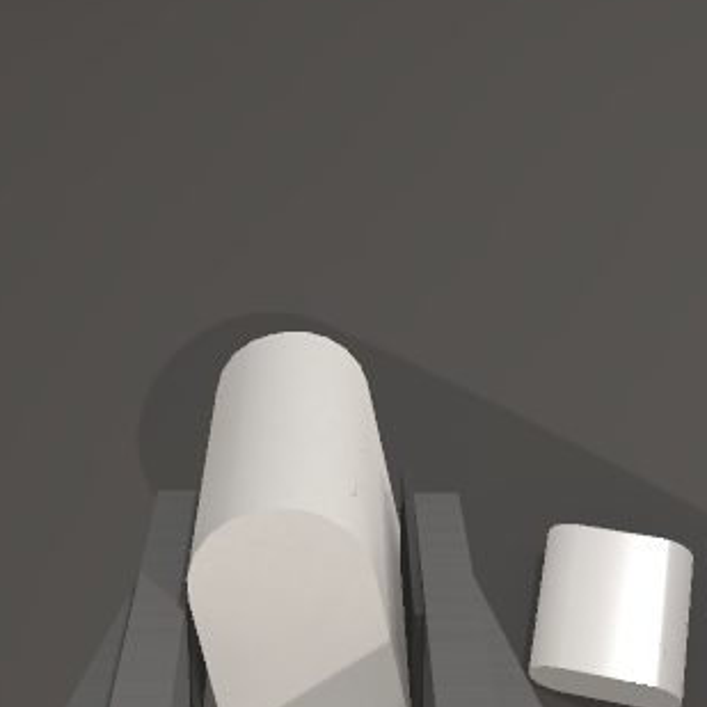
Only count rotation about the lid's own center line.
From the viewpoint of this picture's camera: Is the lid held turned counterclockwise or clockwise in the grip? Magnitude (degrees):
12 deg counterclockwise
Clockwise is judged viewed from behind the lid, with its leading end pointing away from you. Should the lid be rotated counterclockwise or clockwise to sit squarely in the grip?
clockwise
